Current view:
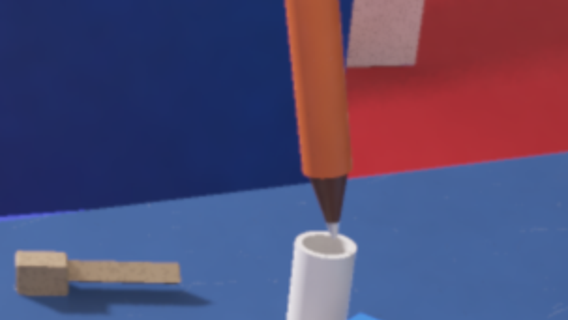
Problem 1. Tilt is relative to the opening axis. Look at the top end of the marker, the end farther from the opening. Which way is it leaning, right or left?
Left

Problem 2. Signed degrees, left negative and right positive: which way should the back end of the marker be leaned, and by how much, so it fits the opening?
+12°

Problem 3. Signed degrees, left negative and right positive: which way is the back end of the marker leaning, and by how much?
-12°

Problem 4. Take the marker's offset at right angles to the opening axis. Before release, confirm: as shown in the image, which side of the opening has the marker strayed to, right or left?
Right

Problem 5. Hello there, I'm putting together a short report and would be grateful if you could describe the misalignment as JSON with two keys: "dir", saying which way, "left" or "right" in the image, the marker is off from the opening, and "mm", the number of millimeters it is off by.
{"dir": "right", "mm": 2.5}

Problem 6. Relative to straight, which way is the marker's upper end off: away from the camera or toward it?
Its upper end is off away from the camera.

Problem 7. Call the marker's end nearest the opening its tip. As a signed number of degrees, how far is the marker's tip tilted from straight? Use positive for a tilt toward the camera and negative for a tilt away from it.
+2°
